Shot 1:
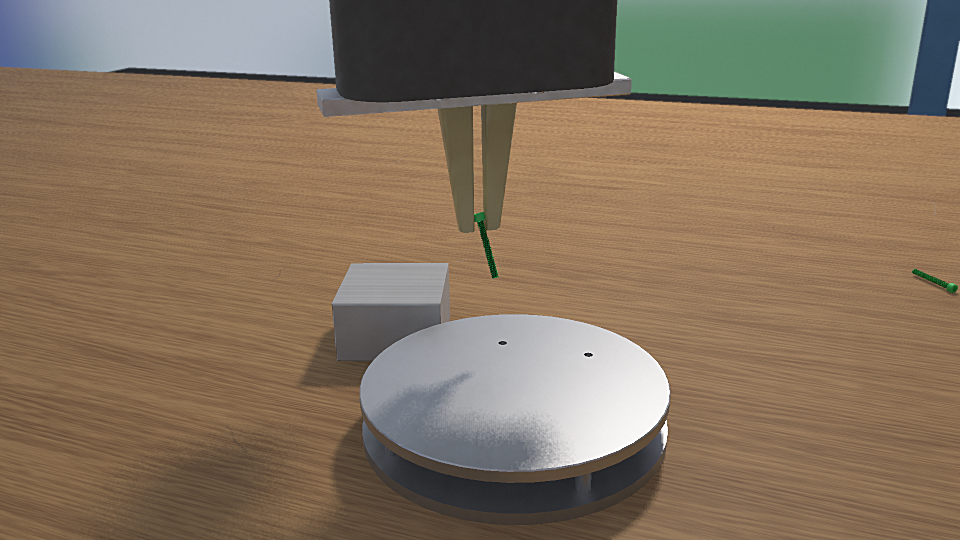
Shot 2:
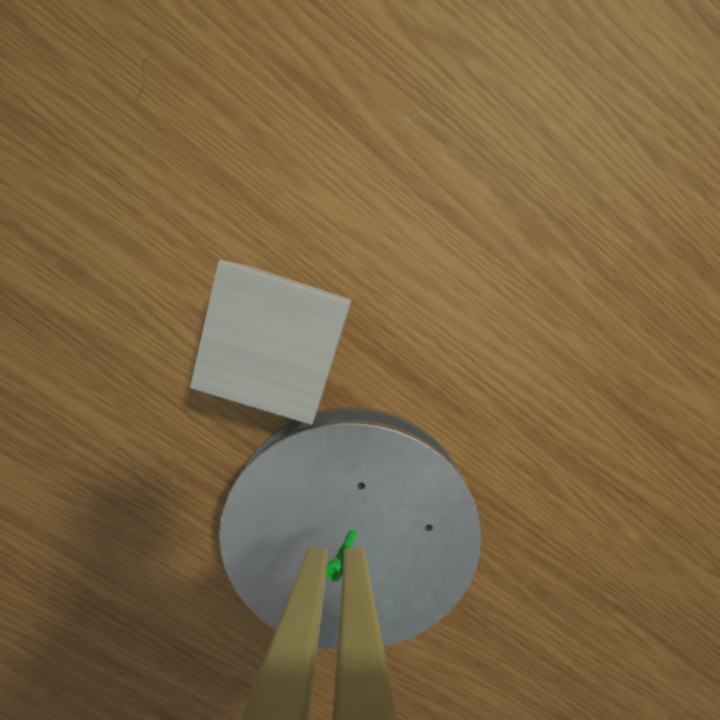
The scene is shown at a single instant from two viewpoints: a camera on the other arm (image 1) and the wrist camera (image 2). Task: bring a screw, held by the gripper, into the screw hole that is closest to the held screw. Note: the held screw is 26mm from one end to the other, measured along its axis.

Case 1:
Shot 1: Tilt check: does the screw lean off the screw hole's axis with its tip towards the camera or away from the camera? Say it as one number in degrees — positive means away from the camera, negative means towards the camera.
-13

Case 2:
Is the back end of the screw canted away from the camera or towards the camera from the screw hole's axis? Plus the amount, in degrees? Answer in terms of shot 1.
Away, 13°

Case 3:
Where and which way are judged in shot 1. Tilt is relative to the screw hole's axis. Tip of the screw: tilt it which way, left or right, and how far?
14° to the left

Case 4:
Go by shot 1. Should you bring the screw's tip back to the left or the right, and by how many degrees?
The left, 14°
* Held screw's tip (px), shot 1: [495, 277]
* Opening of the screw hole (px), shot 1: [502, 342]
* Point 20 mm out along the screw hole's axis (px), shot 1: [502, 296]
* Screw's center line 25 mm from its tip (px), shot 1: [478, 214]
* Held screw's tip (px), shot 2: [352, 533]
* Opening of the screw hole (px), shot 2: [361, 486]
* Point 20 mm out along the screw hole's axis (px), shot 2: [361, 517]
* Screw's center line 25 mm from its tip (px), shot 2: [333, 571]
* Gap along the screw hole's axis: 28.5 mm
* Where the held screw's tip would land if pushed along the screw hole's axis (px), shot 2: [354, 486]
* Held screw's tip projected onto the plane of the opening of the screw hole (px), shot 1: [496, 344]
